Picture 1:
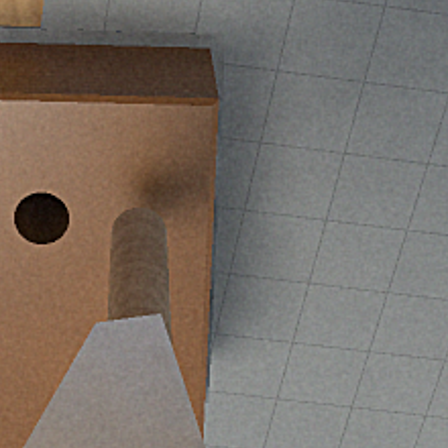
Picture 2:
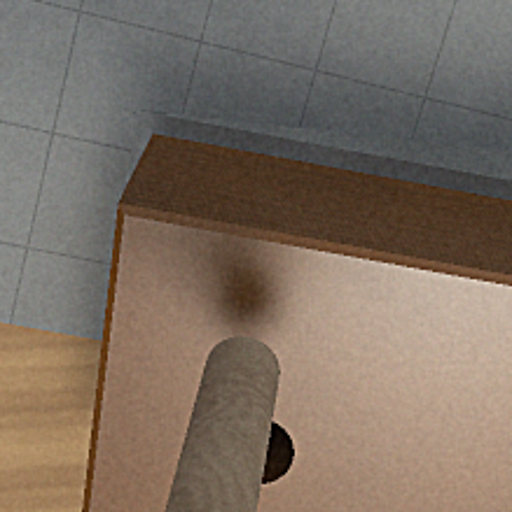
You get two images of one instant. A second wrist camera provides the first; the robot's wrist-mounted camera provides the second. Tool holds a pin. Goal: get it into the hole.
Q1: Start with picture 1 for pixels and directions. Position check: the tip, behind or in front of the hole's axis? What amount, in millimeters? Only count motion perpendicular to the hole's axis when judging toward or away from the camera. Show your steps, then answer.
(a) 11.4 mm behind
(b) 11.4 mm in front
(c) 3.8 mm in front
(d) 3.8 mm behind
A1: Picture 1: tip at (139, 231), hole at (41, 218)
Picture 2: tip at (243, 369), hole at (257, 451)
Let g be the gap along the axis, d the offset away from picture 1's camera, and s the offset to the right in picture 1
s ≈ 14.4 mm
In picture 1 it looks -0.4 mm out along the axis: 0.36 g + 0.93 d - 0.08 s = -0.4
In picture 2 it looks -8.3 mm out along the axis: 0.42 g + 0.04 d - 0.91 s = -8.3
Solving: g = 11.8 mm, d = -3.8 mm
Answer: c
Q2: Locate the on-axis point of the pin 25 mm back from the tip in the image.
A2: (139, 303)
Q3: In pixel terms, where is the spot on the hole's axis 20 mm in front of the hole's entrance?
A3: (33, 270)
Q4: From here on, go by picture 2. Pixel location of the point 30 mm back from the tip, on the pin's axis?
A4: (215, 491)
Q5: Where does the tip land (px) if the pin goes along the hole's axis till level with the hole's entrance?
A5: (251, 330)
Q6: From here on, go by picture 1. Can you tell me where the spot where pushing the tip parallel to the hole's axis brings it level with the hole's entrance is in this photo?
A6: (139, 203)
